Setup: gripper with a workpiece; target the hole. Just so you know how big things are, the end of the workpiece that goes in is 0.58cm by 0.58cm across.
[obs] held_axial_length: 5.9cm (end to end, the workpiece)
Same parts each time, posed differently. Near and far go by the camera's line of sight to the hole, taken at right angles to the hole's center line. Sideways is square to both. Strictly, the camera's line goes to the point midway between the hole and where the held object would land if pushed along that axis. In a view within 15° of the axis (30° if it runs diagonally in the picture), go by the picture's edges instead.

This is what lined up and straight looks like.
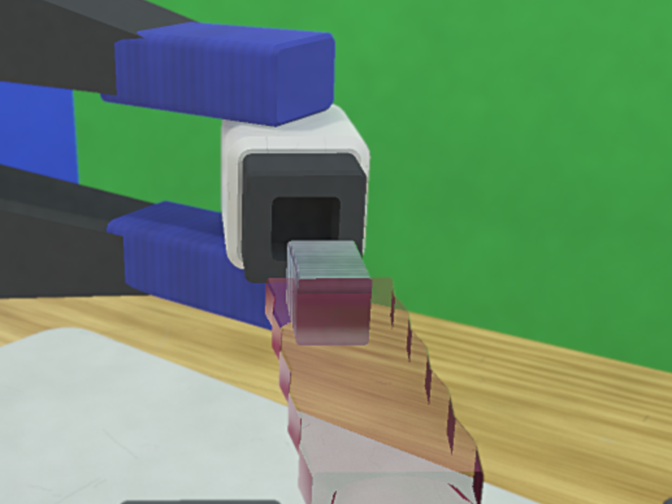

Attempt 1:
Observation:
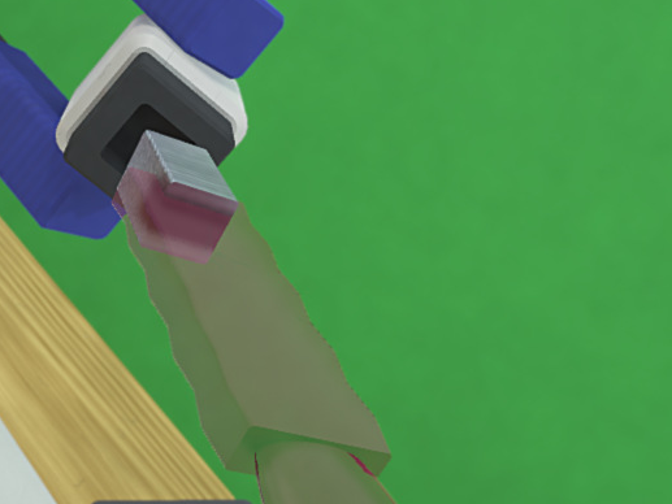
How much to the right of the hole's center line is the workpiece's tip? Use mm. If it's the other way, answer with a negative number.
1.3

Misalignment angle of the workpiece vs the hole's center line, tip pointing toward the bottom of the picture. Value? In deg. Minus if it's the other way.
-12.4

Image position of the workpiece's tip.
(161, 168)

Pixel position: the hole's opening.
(148, 151)

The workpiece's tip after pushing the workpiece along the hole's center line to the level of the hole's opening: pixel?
(163, 139)

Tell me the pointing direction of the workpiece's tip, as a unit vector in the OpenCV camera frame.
[-0.26, -0.53, 0.81]

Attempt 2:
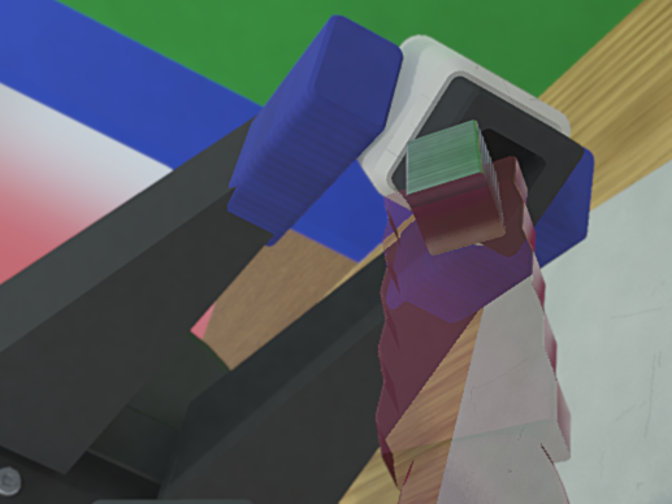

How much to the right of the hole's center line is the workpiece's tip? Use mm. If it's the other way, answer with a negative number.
-5.1

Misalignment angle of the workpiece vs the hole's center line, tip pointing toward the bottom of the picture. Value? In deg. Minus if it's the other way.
-14.3

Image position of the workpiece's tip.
(451, 159)

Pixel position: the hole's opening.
(495, 176)

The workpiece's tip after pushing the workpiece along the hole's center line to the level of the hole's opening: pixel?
(438, 146)

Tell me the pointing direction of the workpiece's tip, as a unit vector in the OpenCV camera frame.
[0.18, -0.54, 0.82]

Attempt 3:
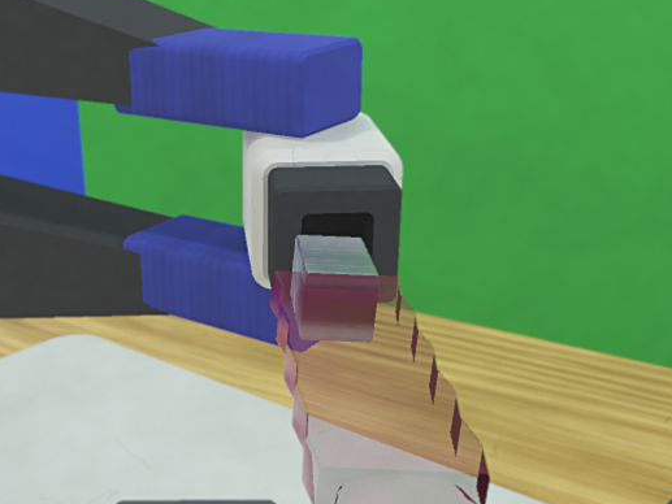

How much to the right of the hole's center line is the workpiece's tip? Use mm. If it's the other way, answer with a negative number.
-1.5

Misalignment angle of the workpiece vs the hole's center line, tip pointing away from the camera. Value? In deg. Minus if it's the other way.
-0.3

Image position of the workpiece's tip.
(325, 266)

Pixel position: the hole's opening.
(336, 247)

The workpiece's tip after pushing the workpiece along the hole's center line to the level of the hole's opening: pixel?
(318, 246)

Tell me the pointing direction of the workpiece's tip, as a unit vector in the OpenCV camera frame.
[0.01, -0.35, 0.94]

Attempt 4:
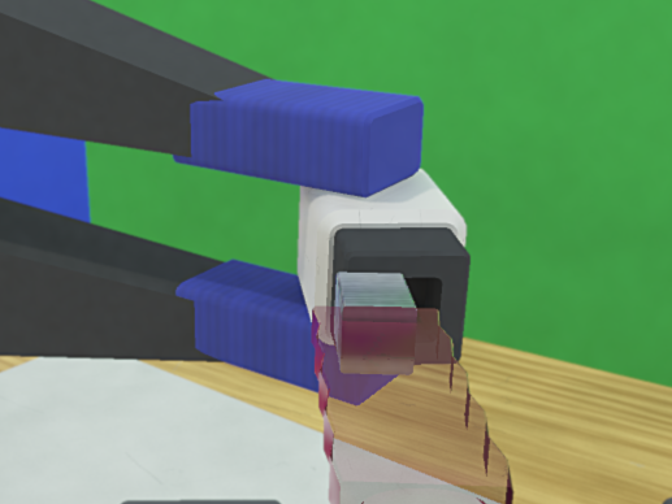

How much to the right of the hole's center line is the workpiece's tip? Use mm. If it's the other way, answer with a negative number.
-2.7

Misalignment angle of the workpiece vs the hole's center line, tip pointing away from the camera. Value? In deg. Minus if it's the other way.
5.3

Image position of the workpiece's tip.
(367, 303)

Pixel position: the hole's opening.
(404, 310)

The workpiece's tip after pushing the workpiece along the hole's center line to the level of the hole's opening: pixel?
(359, 284)

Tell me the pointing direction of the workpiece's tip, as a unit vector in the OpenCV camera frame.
[0.08, -0.28, 0.96]
